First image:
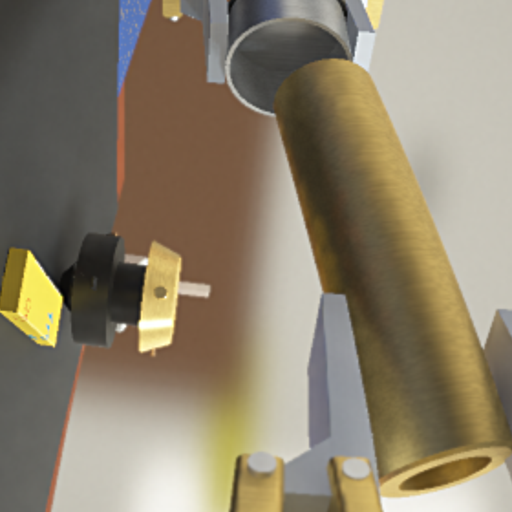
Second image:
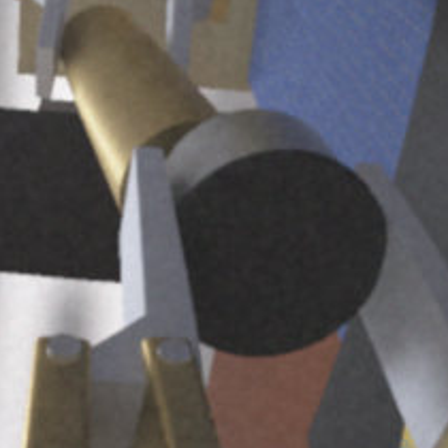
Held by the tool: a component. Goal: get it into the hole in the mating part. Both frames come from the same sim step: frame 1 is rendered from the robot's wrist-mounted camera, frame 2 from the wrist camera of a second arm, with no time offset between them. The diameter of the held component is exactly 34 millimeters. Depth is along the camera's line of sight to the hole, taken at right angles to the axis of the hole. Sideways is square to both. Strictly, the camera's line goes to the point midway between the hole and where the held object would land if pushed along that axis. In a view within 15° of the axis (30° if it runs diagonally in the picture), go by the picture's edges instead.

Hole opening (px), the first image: [289, 70]
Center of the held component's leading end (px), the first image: [324, 100]
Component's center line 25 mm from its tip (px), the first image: [344, 154]
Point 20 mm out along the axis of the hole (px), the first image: [292, 109]
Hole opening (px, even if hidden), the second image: [248, 198]
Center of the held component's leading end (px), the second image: [190, 189]
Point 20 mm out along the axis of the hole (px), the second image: [234, 163]
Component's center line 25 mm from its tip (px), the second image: [164, 147]
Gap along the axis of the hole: 10 mm
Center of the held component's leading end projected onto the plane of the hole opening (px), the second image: [195, 208]
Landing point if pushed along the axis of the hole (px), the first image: [322, 81]
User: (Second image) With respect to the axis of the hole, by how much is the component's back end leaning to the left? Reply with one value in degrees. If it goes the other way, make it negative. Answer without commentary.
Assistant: 8
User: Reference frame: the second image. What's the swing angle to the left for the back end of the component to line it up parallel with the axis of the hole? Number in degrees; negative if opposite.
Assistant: -8
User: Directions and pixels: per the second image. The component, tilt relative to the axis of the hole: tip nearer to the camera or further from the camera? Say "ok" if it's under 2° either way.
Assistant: Further
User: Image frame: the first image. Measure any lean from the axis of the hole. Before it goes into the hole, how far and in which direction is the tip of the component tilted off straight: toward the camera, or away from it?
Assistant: 2° toward the camera
